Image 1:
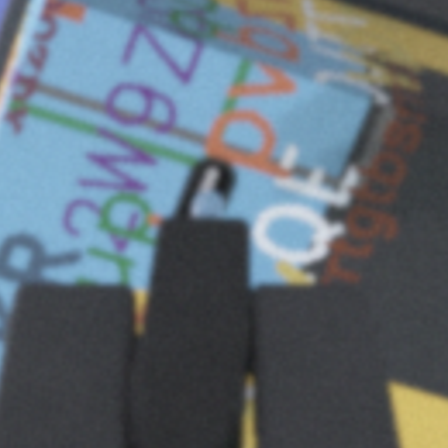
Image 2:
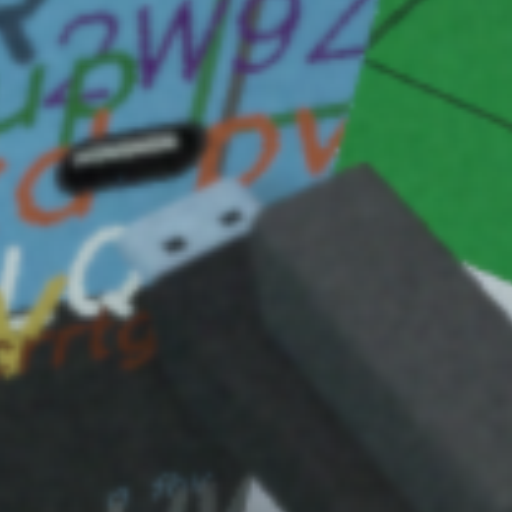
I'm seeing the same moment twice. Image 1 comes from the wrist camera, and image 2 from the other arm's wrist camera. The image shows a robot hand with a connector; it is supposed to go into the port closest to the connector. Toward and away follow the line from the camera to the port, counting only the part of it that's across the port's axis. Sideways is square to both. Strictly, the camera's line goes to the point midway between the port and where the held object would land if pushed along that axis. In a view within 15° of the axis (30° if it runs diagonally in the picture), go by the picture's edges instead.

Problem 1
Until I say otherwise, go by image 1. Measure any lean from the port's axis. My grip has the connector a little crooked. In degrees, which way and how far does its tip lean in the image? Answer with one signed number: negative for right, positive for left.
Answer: -4°
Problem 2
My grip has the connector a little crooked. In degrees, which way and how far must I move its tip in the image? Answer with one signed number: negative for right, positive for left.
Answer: 4°
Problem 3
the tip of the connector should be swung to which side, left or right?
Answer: left
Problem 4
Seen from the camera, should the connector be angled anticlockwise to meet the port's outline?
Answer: No
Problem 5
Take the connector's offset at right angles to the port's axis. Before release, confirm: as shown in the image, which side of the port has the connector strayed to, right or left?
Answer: Right
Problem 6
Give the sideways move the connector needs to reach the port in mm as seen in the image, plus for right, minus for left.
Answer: -0.6 mm
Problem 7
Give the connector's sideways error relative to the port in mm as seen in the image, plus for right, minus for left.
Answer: +0.6 mm
